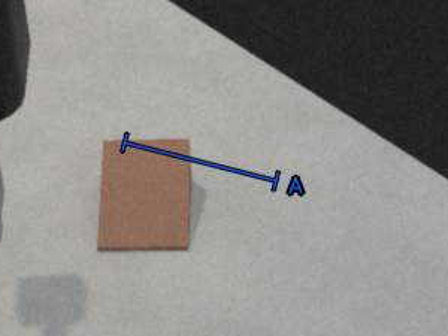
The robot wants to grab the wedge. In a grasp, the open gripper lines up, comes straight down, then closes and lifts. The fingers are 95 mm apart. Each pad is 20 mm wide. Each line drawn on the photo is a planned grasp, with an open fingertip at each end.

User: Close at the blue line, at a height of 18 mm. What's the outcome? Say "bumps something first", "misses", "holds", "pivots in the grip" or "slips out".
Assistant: slips out
